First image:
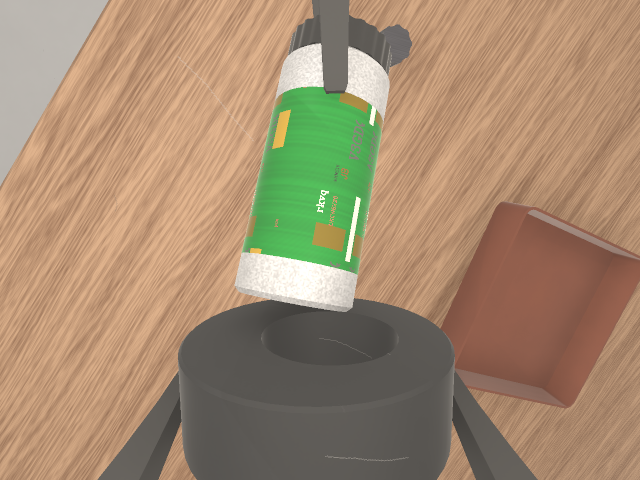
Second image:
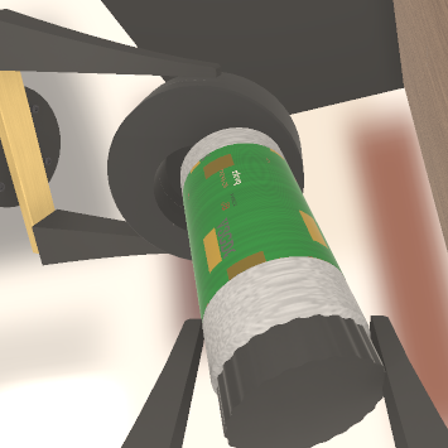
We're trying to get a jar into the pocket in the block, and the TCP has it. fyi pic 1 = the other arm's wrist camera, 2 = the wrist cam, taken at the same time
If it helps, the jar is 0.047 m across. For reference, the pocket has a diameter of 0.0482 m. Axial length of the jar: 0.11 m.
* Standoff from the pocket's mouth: 7.1 mm
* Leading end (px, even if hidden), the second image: [232, 170]
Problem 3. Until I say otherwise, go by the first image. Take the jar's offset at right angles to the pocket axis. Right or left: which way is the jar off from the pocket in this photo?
It's off to the left.
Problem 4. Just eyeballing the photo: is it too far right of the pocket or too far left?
It's too far left.
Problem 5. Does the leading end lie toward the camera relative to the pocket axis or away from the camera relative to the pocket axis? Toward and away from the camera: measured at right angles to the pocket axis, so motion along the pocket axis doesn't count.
Away
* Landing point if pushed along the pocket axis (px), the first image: [293, 318]
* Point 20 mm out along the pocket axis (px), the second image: [196, 212]
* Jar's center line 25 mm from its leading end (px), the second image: [244, 205]
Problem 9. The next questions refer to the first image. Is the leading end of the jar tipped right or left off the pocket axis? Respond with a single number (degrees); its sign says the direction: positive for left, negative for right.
11
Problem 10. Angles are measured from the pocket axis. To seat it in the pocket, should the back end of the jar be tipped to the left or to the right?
left
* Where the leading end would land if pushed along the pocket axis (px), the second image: [234, 164]
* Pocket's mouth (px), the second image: [204, 191]
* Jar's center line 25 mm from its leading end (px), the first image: [304, 240]
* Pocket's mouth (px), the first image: [329, 333]
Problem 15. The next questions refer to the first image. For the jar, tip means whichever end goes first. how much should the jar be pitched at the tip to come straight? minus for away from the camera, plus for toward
-15°
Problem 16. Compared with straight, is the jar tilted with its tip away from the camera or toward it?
It's tilted with its tip toward the camera.
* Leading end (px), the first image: [292, 301]
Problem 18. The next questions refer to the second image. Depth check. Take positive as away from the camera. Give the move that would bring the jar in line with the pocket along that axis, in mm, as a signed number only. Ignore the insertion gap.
+18.1
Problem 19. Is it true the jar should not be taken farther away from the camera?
No
